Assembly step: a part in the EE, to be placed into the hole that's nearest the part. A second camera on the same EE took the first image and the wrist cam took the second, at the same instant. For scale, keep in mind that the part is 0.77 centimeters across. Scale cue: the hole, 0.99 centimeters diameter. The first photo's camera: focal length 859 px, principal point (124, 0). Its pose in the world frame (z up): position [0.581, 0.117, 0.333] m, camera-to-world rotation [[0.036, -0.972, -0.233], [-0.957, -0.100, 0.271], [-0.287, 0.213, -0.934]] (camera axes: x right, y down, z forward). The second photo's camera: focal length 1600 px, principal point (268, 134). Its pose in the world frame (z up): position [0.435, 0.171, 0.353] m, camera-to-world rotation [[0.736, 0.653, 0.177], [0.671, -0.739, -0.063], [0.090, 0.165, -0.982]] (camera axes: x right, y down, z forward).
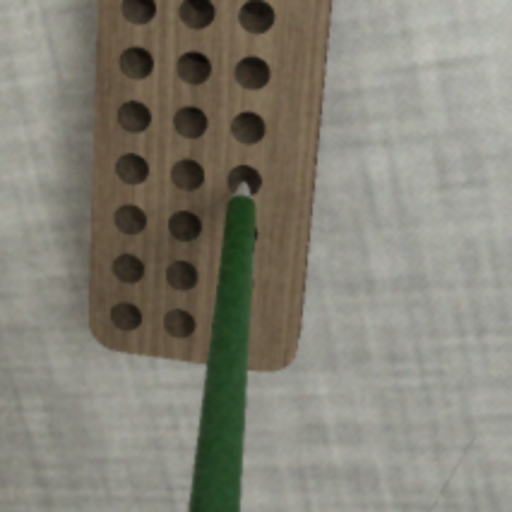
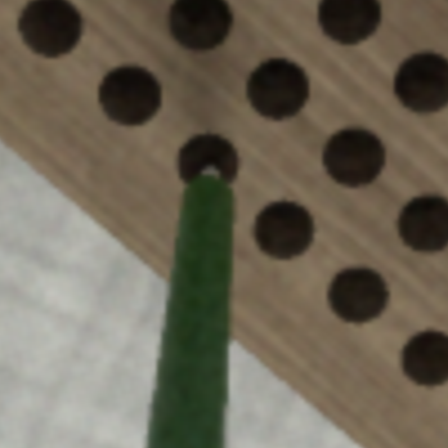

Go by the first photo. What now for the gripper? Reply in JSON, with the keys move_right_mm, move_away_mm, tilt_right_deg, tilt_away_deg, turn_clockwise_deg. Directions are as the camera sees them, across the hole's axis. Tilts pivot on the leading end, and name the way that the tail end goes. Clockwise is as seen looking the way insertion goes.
{"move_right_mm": 0.1, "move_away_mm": 0.7, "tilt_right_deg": 0, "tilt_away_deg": 0, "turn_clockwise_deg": 0}
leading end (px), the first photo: (244, 179)
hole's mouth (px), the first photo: (244, 181)
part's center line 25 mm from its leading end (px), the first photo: (240, 220)
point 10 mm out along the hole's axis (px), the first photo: (242, 196)
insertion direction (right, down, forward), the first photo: [0.17, -0.22, 0.96]
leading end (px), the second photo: (211, 166)
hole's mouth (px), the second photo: (207, 163)
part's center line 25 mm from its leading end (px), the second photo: (207, 214)
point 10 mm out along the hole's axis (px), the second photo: (206, 181)
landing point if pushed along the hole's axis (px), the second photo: (211, 166)
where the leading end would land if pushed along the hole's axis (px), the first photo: (244, 178)
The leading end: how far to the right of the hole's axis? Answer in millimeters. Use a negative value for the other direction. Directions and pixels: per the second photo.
+1
